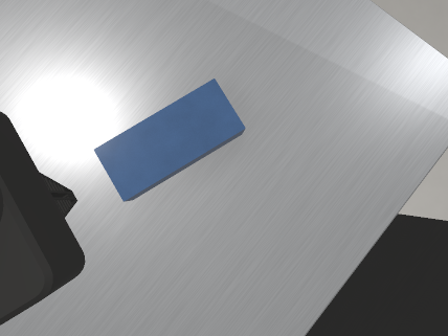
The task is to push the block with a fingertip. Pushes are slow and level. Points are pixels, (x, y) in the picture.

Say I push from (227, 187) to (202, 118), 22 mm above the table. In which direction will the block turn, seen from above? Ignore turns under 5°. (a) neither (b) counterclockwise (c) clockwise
b
